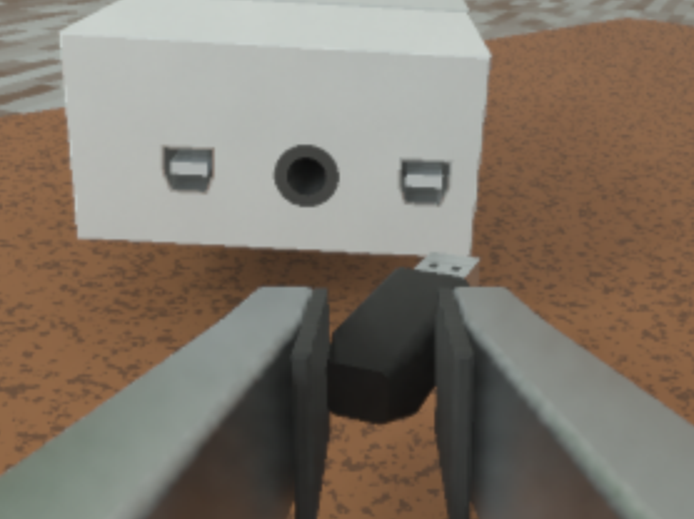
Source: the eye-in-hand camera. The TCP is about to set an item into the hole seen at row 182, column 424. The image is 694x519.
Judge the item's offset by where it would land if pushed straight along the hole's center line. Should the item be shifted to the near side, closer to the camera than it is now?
Yes
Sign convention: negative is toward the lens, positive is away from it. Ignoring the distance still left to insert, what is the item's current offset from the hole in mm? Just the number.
8.9
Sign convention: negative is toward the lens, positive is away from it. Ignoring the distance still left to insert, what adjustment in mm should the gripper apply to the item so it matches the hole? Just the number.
-8.9
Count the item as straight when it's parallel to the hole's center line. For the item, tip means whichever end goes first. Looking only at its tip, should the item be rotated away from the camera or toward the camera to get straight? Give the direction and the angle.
Toward the camera, 5°
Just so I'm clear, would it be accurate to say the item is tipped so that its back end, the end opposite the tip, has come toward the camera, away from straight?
Yes
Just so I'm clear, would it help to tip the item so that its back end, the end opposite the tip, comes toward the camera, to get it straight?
No
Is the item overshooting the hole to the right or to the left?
right
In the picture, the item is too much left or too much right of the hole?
Too much right
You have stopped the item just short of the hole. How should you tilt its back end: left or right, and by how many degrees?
Right, 21°
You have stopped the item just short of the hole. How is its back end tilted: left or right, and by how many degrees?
Left, 21°
